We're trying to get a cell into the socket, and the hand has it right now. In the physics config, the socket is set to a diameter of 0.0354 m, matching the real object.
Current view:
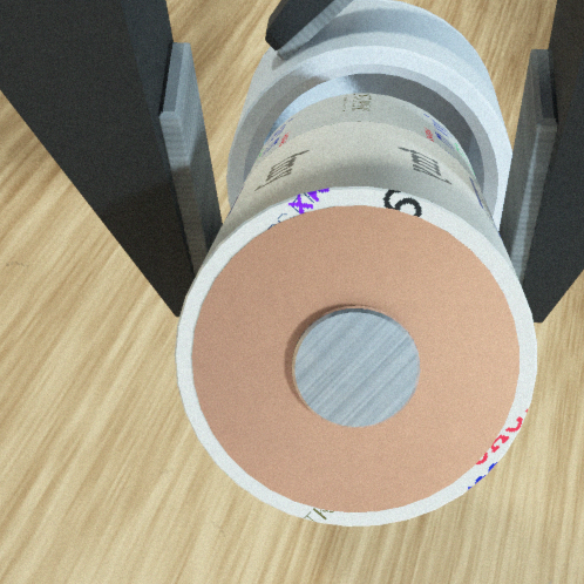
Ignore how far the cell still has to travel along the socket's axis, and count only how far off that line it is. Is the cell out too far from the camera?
No

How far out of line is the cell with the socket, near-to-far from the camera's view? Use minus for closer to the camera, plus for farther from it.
-2.9 mm

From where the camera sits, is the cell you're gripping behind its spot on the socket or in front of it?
In front

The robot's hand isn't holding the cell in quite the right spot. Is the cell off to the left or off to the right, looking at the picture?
It's off to the left.

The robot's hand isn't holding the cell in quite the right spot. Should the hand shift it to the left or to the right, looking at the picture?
It should shift it to the right.

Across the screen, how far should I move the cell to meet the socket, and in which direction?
1.2 mm to the right

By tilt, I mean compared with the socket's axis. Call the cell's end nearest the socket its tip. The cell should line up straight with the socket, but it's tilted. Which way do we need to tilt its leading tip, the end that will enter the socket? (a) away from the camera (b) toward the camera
b

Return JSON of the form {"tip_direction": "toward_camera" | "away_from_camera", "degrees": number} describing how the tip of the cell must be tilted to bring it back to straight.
{"tip_direction": "toward_camera", "degrees": 11}
